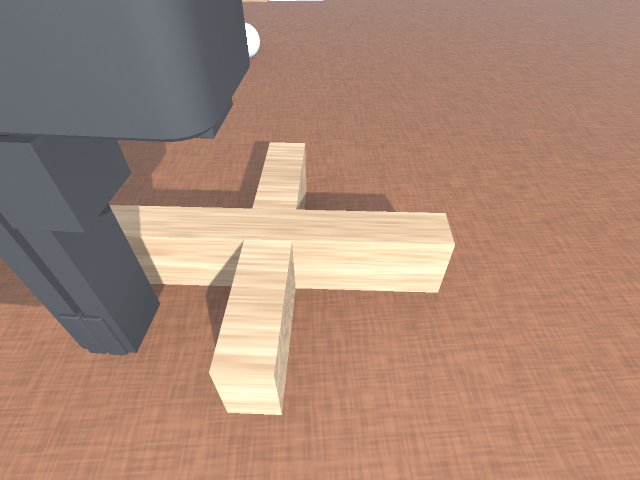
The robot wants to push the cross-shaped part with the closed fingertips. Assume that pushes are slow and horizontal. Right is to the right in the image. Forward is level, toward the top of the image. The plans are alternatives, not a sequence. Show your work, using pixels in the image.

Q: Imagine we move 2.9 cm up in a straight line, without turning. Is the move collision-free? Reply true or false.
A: Path of the gripper's tip: (123, 325) to (92, 280)
Height above the table: 1.0 cm to 3.9 cm
Nothing is in the way.
Answer: true

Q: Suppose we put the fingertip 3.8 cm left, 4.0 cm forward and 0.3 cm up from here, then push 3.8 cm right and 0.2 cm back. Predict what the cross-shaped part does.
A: Center of mass: (274, 249)
Path: (71, 248) to (151, 250)
Looking along the push, its line passes 0.1 cm right of the center of mass.
That leaves almost no lever to turn it.
Answer: It slides along with almost no turn.

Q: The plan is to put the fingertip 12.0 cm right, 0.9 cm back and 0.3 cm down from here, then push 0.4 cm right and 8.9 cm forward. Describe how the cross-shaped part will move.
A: Center of mass: (274, 249)
Path: (426, 350) to (400, 205)
Looking along the push, its line passes 6.4 cm right of the center of mass.
Pushing on the right turns it counterclockwise.
Answer: It slides, and turns counterclockwise by about 40° (seen from above).
